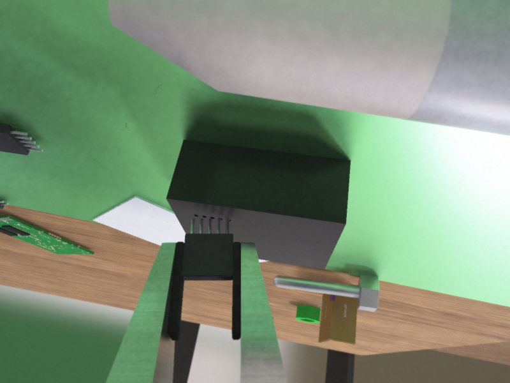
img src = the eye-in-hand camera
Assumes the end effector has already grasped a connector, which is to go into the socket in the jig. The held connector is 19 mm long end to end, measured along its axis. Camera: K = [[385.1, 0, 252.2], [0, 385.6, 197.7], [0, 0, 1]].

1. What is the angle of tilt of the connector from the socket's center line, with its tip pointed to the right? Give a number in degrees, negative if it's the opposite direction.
-9

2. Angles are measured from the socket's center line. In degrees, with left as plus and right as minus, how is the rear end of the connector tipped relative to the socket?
-9°

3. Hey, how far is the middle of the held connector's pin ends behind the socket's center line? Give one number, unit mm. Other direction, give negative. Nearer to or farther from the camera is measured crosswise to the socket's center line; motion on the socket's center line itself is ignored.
-1.8

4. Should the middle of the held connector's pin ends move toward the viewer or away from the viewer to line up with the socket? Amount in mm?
Away, 1.8 mm

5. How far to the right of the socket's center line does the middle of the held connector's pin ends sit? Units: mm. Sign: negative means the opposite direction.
-0.4

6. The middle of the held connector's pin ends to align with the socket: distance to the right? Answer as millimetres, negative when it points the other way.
0.4

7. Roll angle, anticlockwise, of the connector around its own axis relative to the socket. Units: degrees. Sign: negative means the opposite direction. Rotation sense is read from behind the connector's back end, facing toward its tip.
-4

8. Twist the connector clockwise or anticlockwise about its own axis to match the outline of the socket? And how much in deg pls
Anticlockwise, 4°

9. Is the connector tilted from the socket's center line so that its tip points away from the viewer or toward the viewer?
Away

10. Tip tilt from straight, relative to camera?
9° away from the camera.
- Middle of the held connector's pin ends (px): [210, 219]
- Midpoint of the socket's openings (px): [212, 217]
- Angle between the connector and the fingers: 0°
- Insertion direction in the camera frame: [0.17, -0.89, 0.42]
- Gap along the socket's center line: 1.2 mm
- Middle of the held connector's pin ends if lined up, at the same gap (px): [211, 221]
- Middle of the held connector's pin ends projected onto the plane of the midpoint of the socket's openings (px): [211, 215]
